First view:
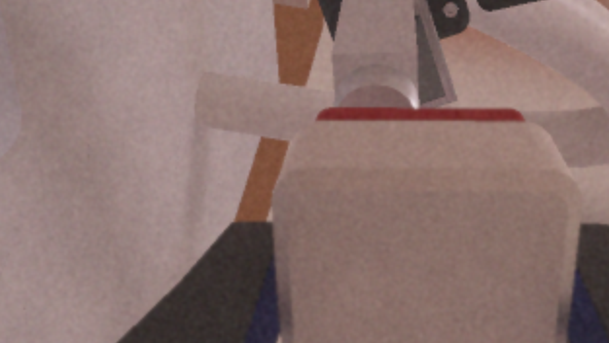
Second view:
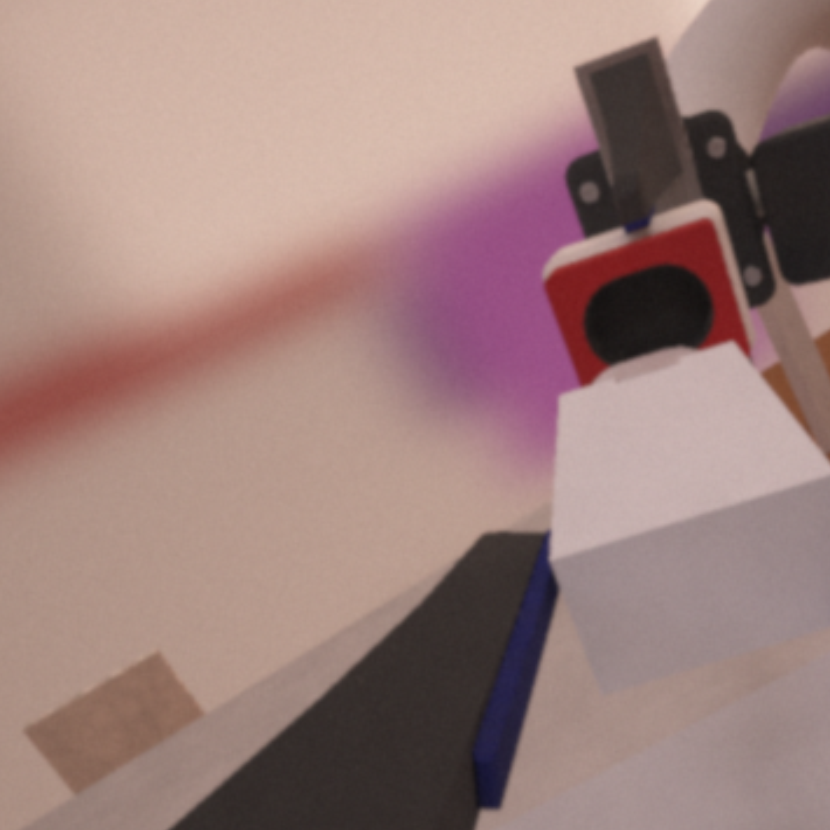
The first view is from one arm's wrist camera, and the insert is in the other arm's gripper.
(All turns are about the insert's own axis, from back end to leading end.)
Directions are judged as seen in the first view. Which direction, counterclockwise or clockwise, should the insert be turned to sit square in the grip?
counterclockwise
